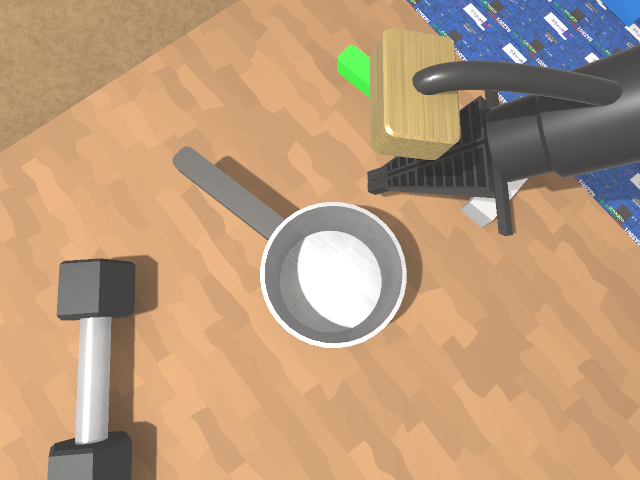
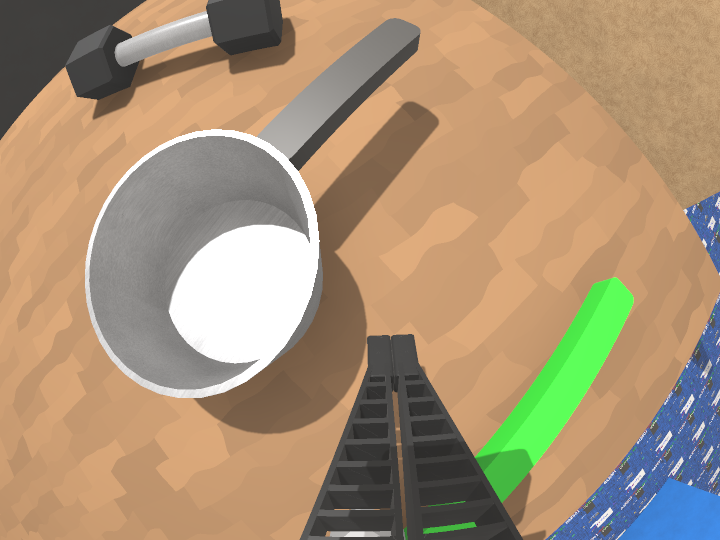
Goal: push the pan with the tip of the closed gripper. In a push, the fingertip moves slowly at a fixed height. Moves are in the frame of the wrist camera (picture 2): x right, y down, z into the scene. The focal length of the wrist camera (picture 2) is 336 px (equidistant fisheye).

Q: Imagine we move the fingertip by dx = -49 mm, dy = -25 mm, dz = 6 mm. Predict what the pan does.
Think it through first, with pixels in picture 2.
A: The push goes from (390, 344) to (282, 287).
In picture 2, it goes mostly left.
The center of mass is at (226, 259). Projected to the push's height, it's at (219, 255).
The push's line passes through the center of mass.
Pushing left, through the center of mass, slides it with almost no turn.
Answer: It slides along with almost no turn.
